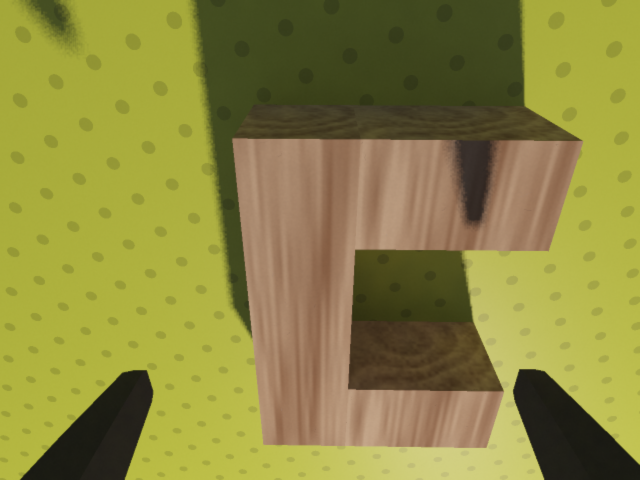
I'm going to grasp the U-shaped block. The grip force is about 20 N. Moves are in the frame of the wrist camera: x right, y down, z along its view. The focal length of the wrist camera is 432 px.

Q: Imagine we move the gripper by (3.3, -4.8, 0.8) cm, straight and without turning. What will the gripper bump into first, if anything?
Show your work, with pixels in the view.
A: Path of the gripper's tip: (331, 380) to (459, 178)
Height above the table: 5.8 cm to 2.7 cm
After 4.7 cm, a finger hits the U-shaped block at (265, 231).
Answer: The U-shaped block

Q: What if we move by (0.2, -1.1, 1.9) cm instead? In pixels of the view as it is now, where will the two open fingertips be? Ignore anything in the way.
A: (183, 318) and (491, 317)

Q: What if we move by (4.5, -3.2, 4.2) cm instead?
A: (336, 243) and (596, 241)

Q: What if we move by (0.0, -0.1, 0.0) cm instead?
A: (150, 375) and (515, 374)

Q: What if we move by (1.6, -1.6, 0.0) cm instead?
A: (216, 313) and (583, 310)

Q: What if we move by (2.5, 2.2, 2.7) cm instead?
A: (268, 426) and (558, 426)
